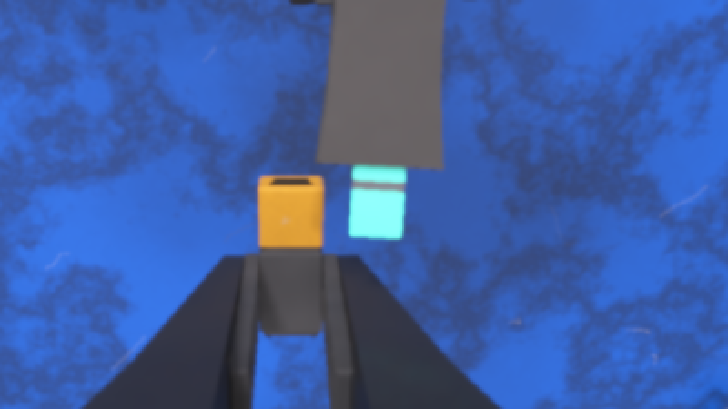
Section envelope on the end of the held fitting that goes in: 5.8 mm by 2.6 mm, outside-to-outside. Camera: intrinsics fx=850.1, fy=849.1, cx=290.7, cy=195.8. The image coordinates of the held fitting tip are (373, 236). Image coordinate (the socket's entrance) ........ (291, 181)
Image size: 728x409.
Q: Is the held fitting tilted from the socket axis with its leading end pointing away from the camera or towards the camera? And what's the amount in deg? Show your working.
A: If it were straight, the held fitting would be seen about 69° from end-on
It's seen about 86° from end-on
Its tail end leans 86 - 69 = 17° away from the camera, so its leading end points towards the camera
So: 17° towards
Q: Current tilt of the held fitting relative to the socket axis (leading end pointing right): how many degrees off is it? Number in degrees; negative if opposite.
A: -2
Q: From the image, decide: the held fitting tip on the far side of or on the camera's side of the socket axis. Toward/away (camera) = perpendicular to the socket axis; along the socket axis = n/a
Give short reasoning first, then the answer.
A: Leading end at (373, 236), socket at (291, 181)
Gap along the axis ≈ 2.1 mm
Pushed straight in, it lands at (373, 253)
Its miss has a component of 69.4 px towards the camera
Scale that way ≈ 2.65 px/mm
Offset = 69.4 / 2.65 = 26.2 mm
So: Camera's side
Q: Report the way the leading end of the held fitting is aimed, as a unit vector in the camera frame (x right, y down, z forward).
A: [-0.06, 1.00, 0.03]
